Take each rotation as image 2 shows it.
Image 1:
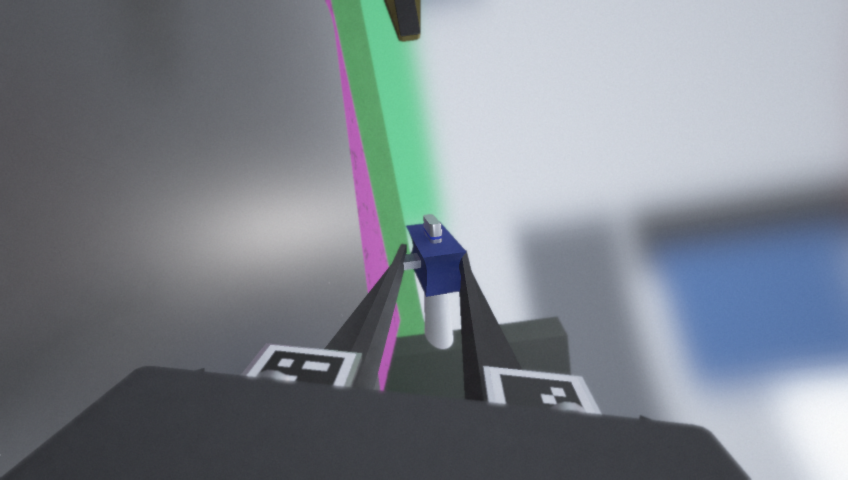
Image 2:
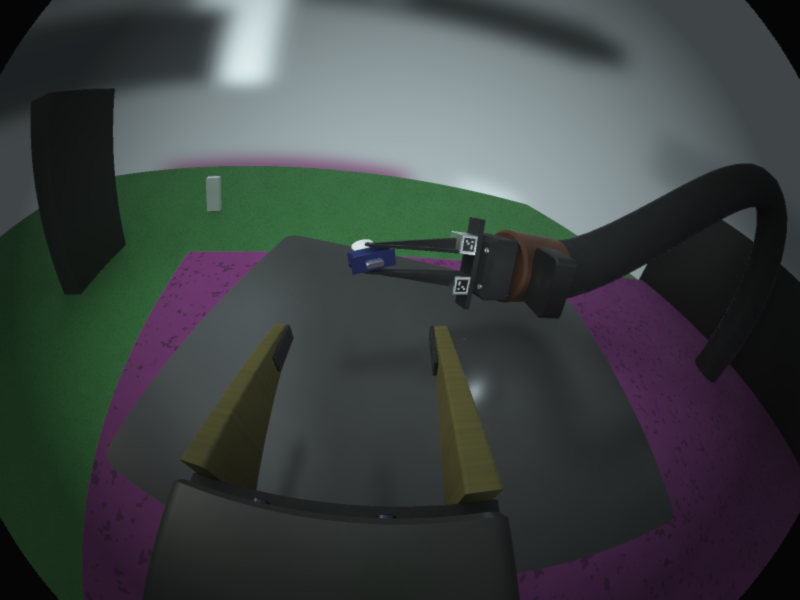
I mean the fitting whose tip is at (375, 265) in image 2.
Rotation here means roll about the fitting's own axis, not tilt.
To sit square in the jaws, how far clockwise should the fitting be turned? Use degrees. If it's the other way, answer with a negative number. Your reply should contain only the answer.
+15
